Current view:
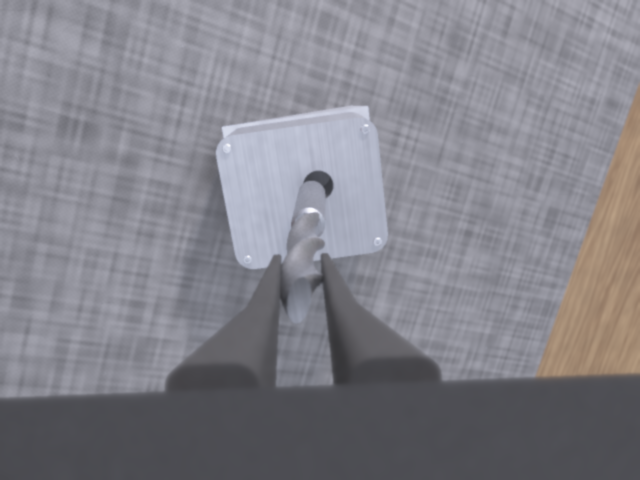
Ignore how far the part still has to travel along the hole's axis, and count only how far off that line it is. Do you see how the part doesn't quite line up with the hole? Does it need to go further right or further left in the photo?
It needs to go further right.

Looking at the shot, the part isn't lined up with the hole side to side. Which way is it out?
Left

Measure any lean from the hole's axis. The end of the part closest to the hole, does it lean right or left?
It leans right.

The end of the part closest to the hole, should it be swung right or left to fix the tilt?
It should be swung left.

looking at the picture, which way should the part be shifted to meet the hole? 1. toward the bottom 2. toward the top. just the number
2

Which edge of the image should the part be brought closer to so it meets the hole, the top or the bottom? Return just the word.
top

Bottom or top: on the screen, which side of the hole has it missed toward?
bottom
